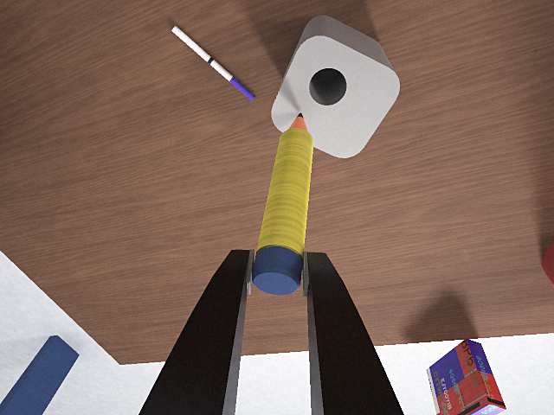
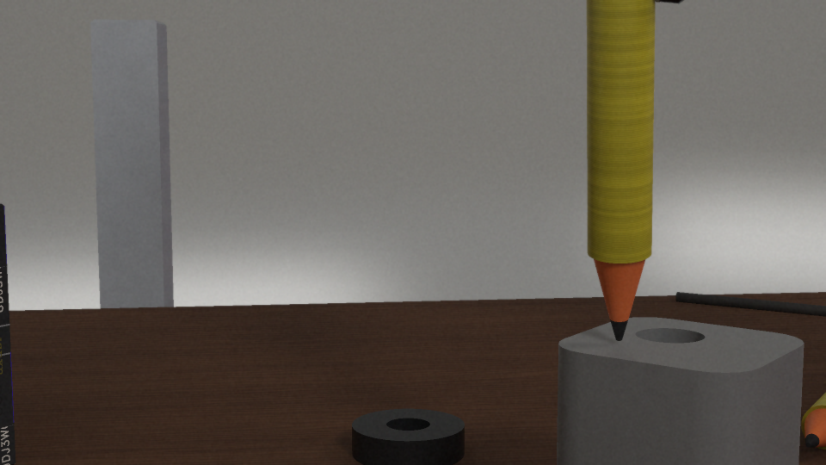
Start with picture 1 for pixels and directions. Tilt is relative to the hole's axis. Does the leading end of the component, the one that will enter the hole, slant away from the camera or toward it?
toward

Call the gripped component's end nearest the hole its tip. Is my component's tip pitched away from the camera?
No.

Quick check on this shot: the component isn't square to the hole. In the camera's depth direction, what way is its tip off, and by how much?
Toward the camera, 11°

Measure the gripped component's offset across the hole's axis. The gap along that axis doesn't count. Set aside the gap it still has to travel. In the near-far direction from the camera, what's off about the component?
It's too far from the camera.

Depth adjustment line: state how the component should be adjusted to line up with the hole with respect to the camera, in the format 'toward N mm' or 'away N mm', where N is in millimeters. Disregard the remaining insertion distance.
toward 14.3 mm

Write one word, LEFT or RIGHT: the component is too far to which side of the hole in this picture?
LEFT

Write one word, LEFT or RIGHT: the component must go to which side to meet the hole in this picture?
RIGHT

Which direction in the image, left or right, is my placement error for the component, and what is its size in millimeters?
Left, 11.9 mm
